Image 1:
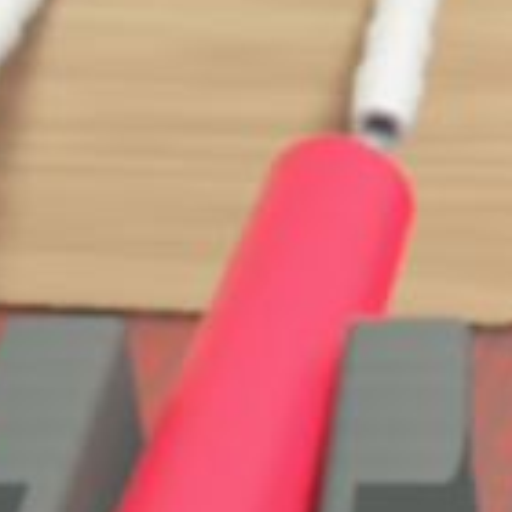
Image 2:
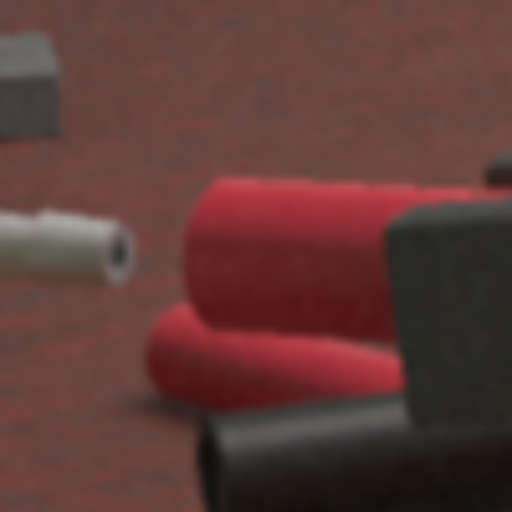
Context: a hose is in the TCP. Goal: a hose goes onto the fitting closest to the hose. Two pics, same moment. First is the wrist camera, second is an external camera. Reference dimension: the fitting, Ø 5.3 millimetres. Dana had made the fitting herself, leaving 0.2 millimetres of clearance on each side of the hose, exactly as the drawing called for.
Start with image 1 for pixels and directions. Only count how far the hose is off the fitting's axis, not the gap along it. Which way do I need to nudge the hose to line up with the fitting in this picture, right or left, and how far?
Right, 1.6 mm

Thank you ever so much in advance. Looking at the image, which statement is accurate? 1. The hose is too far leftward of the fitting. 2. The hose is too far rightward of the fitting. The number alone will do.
1

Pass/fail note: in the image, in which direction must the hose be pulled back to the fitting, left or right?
Right

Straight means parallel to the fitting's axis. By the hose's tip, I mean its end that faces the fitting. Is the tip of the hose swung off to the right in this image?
Yes.

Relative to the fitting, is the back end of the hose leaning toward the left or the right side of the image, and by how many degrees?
Toward the left side, 4 degrees
